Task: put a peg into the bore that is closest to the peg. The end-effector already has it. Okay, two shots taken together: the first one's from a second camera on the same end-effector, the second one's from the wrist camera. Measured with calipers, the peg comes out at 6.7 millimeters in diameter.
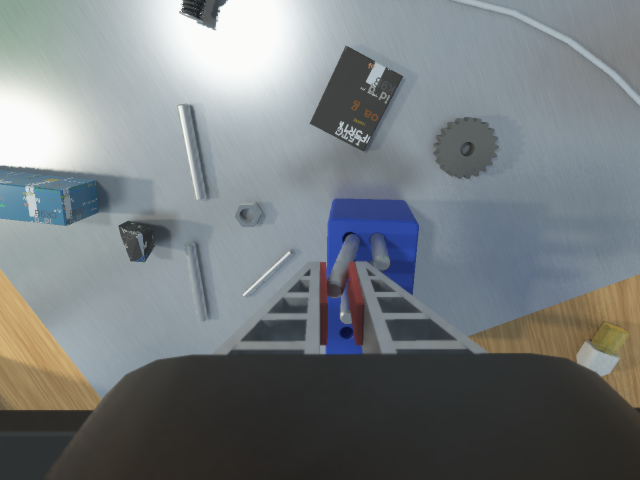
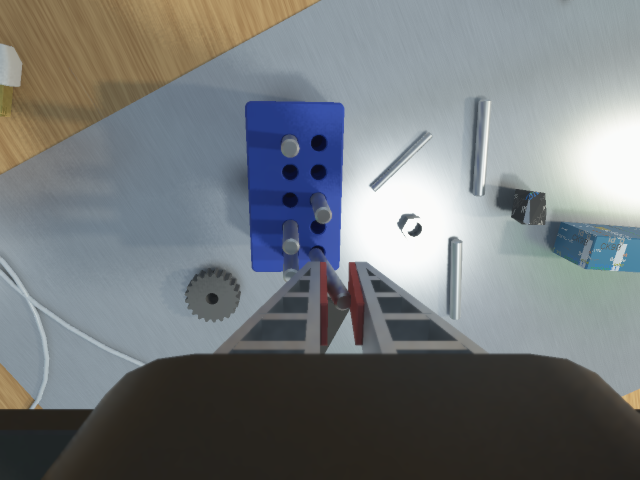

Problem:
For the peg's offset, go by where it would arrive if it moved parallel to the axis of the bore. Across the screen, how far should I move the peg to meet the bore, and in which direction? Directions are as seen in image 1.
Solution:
1 mm to the left

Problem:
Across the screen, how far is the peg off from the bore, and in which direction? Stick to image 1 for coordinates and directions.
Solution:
1 mm to the right

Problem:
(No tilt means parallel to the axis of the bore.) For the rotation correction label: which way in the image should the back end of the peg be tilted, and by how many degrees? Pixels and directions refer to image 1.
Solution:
Right, 7°

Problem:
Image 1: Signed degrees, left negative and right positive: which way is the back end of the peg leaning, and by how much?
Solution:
-7°
